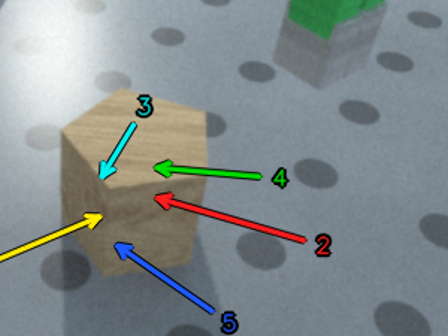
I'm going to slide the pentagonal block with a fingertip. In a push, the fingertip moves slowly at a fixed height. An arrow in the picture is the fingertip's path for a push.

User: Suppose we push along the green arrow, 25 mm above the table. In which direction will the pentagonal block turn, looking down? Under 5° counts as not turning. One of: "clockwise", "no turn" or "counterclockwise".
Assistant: no turn
